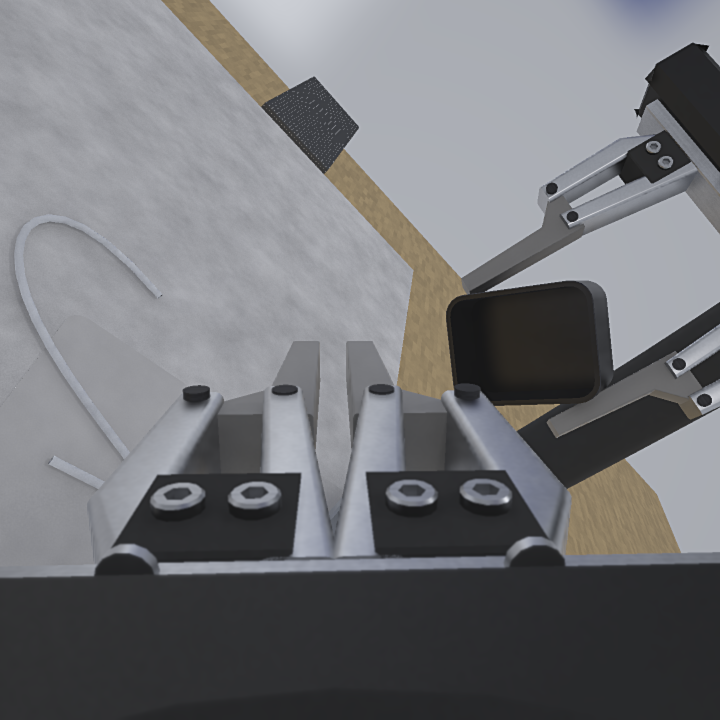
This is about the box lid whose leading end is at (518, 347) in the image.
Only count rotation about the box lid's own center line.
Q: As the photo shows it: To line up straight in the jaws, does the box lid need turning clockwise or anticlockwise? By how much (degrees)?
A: Anticlockwise, 29 deg

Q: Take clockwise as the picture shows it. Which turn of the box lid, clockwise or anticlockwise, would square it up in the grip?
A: Anticlockwise

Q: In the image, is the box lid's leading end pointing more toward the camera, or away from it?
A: Toward

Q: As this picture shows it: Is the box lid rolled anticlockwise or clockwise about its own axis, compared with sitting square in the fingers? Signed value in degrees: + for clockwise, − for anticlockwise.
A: 29
